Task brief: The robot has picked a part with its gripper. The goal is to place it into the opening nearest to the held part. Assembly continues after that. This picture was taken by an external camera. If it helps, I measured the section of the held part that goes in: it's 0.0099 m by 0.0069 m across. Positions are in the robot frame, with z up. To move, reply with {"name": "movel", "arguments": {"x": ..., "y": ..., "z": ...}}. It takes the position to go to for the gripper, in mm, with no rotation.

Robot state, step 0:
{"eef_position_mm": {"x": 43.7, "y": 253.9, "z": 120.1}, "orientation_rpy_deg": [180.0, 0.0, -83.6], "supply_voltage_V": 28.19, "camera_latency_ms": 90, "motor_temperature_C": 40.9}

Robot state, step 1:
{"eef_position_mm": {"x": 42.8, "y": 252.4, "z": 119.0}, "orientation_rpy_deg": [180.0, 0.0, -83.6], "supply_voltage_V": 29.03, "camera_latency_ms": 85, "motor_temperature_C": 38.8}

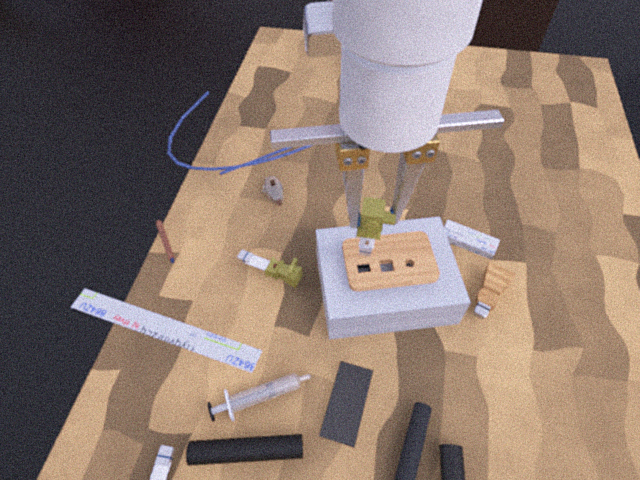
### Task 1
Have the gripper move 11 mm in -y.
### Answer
{"name": "movel", "arguments": {"x": 42.8, "y": 241.4, "z": 119.0}}

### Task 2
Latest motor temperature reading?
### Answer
38.8 C

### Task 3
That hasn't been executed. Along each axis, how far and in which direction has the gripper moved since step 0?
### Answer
{"x": -0.9, "y": -1.5, "z": -1.1}

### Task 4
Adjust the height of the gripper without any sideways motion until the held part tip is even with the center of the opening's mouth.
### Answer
{"name": "movel", "arguments": {"x": 42.8, "y": 252.4, "z": 93.0}}
